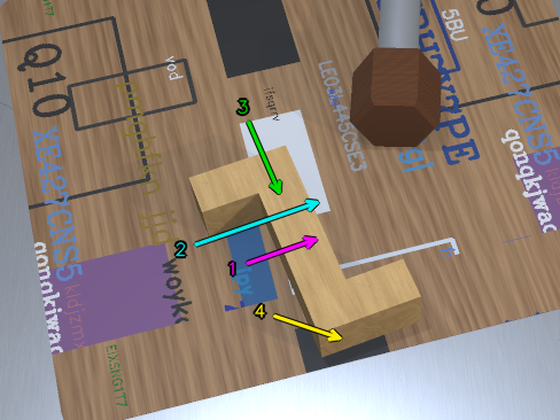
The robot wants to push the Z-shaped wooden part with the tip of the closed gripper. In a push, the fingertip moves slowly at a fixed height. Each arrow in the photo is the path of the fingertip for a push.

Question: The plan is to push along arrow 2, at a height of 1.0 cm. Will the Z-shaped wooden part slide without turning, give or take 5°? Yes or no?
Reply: No
